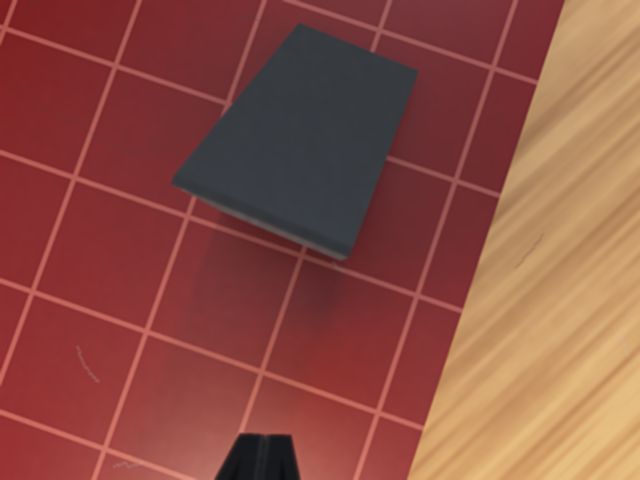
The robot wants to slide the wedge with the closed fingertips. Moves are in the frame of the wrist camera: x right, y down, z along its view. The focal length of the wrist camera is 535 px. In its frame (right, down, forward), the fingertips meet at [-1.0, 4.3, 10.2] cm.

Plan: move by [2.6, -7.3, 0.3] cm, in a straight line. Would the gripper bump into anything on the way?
Yes.

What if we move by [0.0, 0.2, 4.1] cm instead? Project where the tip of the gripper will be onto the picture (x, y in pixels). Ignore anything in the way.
[281, 408]

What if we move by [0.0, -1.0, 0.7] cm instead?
[269, 401]
